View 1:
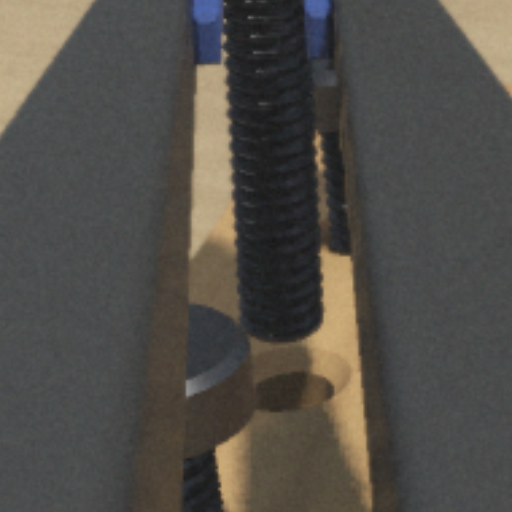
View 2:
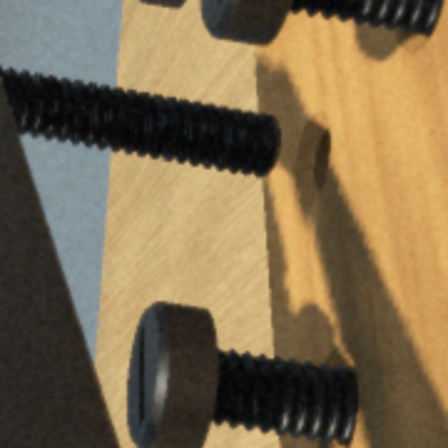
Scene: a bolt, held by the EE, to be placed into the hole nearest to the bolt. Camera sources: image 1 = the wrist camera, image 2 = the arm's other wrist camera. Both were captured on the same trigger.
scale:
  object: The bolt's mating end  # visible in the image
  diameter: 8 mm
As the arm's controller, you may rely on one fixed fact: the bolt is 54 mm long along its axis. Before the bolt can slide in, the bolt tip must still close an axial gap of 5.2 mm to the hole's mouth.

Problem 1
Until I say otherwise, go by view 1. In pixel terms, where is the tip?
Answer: (282, 322)

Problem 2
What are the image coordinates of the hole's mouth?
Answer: (288, 378)

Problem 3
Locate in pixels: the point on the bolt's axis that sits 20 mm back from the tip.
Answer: (272, 126)

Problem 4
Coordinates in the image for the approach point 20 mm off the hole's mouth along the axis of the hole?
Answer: (262, 179)

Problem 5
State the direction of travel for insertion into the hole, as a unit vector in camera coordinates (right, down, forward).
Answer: [0.12, 0.95, 0.28]

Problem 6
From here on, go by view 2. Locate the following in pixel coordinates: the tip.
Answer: (268, 146)

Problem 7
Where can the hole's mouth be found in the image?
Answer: (312, 159)

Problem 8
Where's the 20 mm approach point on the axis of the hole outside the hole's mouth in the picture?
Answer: (147, 132)

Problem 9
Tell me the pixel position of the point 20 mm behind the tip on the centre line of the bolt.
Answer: (107, 118)

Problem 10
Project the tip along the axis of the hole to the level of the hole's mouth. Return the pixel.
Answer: (310, 153)

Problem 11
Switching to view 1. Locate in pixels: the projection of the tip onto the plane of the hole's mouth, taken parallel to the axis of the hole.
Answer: (288, 372)

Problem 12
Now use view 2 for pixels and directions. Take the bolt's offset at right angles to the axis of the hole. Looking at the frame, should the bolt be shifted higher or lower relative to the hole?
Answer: Lower

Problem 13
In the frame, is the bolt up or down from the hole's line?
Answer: It's up from the line in the frame.

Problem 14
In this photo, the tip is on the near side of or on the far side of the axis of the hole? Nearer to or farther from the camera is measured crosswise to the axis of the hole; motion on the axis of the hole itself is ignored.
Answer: far side

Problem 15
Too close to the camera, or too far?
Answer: Too far.

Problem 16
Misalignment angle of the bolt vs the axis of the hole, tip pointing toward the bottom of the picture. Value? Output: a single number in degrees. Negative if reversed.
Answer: 1

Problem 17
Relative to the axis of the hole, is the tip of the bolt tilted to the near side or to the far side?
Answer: far side

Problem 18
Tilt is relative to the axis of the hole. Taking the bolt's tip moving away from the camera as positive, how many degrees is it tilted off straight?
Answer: 6°
